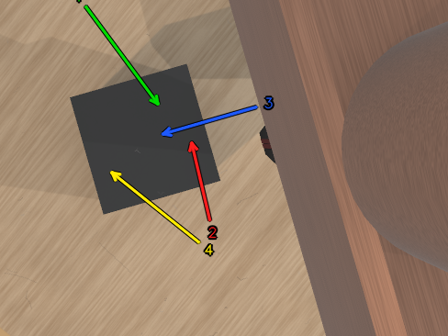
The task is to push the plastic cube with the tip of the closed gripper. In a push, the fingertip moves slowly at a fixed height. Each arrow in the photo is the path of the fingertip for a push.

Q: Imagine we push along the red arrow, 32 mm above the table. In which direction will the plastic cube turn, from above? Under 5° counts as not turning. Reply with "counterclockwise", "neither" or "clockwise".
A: counterclockwise
